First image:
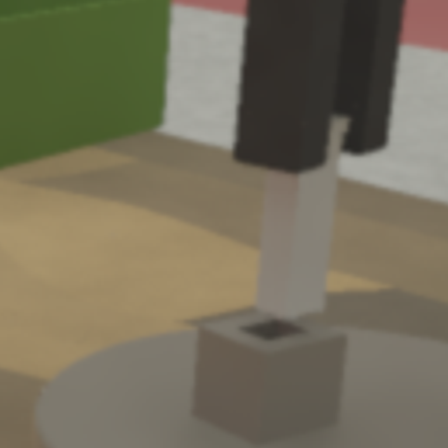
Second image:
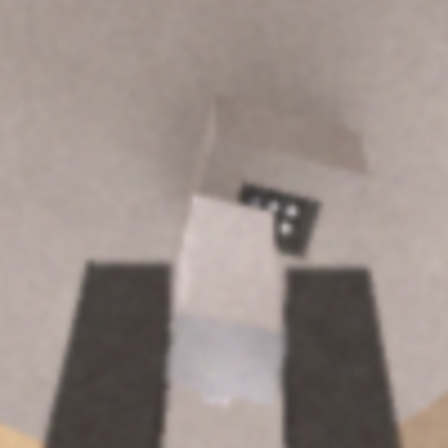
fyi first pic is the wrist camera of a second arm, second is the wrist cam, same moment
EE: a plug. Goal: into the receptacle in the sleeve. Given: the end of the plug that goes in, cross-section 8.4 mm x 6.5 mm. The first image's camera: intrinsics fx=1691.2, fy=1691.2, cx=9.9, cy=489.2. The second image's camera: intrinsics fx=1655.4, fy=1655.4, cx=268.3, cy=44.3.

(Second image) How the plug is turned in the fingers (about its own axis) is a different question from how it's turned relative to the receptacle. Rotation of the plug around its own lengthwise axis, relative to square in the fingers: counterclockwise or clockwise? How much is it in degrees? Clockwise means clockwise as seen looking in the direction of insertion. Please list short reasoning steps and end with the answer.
Across its leading end, its midline runs from (187, 222) to (264, 239)
Square in the fingers, that would run from (186, 229) to (265, 231)
So it's rolled about 12° clockwise
Answer: 12 degrees clockwise
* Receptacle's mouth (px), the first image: (272, 329)
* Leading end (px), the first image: (289, 310)
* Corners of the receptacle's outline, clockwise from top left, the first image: (235, 328), (278, 318), (309, 331), (267, 340)
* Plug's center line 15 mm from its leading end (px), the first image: (298, 215)
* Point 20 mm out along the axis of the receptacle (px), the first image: (284, 201)
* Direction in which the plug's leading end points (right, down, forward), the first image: [-0.03, 0.91, 0.40]
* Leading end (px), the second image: (226, 230)
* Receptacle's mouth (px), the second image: (273, 220)
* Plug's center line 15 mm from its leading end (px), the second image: (225, 289)
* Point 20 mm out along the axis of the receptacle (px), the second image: (279, 299)
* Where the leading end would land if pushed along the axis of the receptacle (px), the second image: (226, 224)
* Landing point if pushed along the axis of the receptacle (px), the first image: (288, 321)
